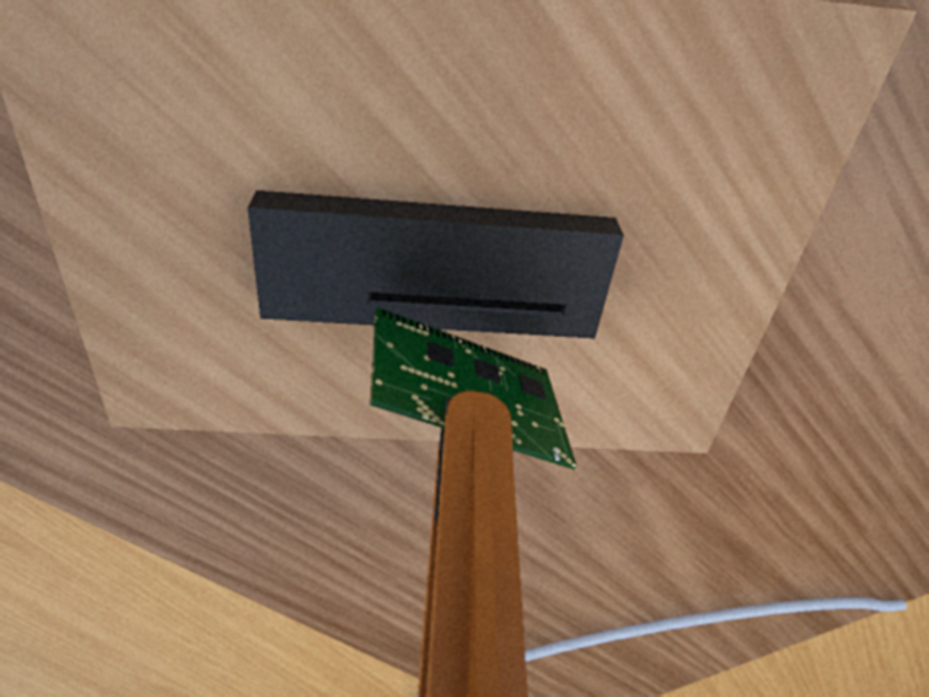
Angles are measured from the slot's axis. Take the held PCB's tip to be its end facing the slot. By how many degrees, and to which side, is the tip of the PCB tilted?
3° to the left
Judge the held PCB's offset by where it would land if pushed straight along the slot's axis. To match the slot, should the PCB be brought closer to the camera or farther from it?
Closer
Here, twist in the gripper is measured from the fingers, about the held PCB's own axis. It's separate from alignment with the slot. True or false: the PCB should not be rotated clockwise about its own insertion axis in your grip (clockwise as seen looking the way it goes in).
True
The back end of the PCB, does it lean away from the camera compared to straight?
No
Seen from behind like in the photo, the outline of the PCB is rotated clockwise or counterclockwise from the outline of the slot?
clockwise
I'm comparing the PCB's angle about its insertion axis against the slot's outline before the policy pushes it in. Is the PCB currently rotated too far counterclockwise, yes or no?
No.
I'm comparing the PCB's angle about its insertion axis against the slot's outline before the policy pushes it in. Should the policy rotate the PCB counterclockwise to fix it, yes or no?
Yes.
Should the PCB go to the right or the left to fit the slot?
It should go to the right.
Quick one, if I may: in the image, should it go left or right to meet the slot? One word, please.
right
